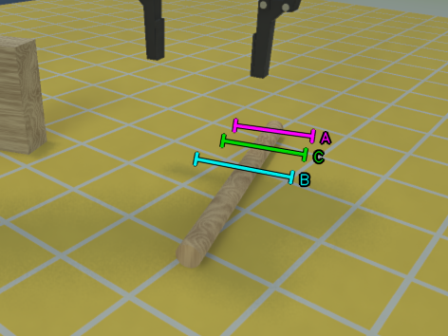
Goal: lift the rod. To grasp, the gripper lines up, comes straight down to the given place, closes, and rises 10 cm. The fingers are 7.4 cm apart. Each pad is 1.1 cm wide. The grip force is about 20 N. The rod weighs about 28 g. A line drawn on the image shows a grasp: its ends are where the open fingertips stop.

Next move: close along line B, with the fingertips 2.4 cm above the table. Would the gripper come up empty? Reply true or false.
true
